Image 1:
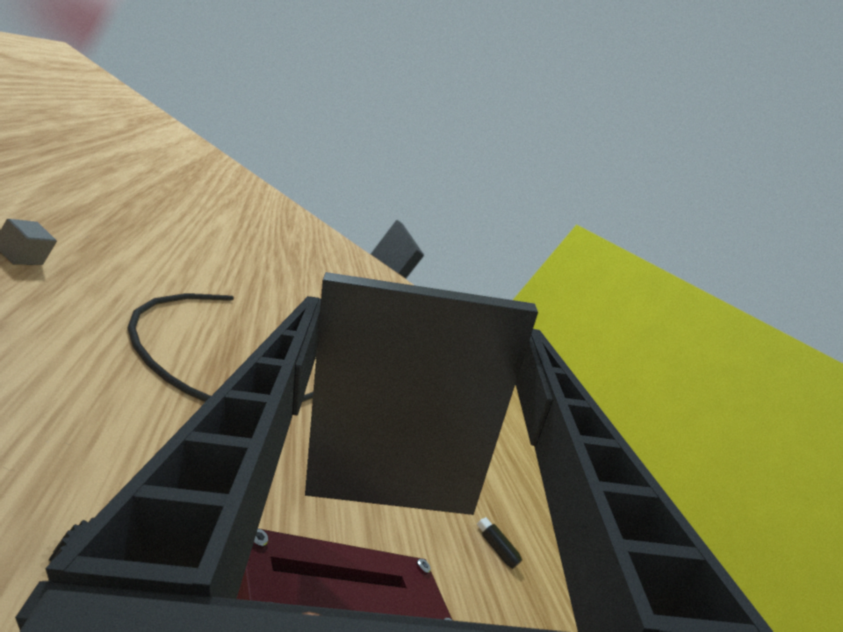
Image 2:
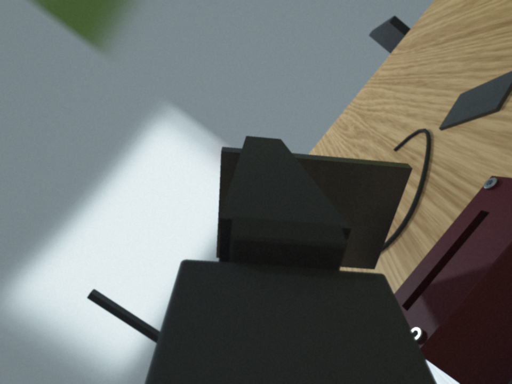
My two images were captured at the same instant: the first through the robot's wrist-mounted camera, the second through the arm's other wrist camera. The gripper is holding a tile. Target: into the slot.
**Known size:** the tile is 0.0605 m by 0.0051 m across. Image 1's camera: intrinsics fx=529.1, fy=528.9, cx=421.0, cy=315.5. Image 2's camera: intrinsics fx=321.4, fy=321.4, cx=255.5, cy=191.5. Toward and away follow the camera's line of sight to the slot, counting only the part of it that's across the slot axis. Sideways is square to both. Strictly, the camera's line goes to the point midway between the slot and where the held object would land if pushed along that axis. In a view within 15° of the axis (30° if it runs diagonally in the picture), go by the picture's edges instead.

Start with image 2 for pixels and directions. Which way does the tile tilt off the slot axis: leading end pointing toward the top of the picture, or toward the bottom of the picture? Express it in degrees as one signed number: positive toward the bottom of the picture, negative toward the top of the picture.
-31.3
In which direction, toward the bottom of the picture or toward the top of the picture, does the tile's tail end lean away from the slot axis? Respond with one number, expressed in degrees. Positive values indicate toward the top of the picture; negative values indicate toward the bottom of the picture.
-31.3
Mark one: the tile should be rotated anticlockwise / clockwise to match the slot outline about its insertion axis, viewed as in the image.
anticlockwise
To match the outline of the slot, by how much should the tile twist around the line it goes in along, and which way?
Anticlockwise, 22.1°.
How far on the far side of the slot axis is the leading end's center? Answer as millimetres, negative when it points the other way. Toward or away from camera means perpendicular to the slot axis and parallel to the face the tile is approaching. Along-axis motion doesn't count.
6.5
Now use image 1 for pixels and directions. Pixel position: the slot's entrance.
[344, 573]
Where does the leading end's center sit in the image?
[390, 500]
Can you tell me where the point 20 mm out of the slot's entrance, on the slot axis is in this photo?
[377, 536]
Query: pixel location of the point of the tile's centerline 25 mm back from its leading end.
[400, 449]
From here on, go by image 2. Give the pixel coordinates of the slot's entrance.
[444, 260]
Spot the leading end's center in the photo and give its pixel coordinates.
[390, 220]
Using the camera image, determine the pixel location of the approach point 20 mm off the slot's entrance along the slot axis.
[413, 237]
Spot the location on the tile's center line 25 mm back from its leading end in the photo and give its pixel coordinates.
[340, 216]
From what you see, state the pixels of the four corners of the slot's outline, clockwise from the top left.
[481, 210], [489, 212], [407, 311], [401, 305]
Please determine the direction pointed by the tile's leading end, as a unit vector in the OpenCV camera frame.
[1.00, 0.08, 0.05]
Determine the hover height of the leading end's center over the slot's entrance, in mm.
31.0 mm
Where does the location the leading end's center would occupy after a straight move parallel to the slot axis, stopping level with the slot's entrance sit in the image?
[436, 256]
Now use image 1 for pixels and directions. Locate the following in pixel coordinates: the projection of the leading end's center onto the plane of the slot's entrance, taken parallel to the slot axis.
[340, 558]
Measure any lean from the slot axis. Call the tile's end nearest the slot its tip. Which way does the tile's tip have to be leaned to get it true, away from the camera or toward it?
Toward
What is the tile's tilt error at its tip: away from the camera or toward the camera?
The tip is off by 25.2° away from the camera.
